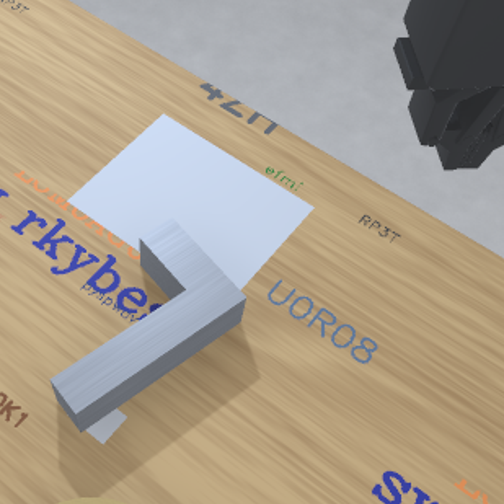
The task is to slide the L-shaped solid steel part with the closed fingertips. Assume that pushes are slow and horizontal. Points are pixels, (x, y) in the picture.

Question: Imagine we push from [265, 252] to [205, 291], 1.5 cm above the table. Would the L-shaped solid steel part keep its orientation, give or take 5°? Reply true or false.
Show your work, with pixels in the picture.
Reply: In the picture, it goes mostly left.
The center of mass is at [159, 325].
The push's line passes through the center of mass.
Pushing left, through the center of mass, slides it with almost no turn.
Answer: true
